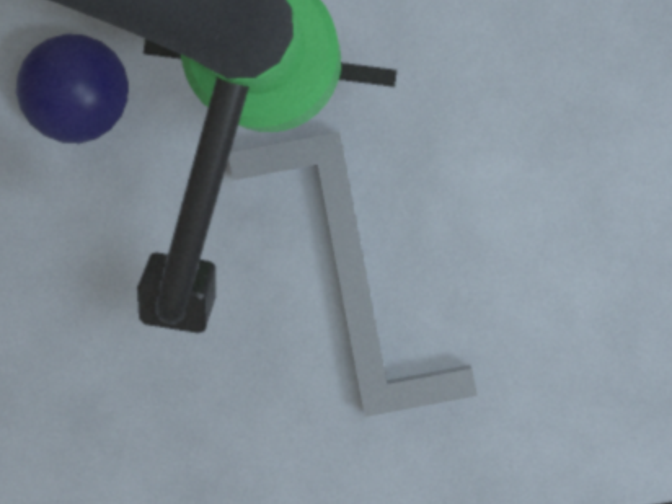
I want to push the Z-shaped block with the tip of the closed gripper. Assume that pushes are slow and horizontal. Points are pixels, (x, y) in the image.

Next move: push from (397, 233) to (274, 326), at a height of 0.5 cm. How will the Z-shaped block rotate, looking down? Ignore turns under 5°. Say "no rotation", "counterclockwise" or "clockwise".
counterclockwise
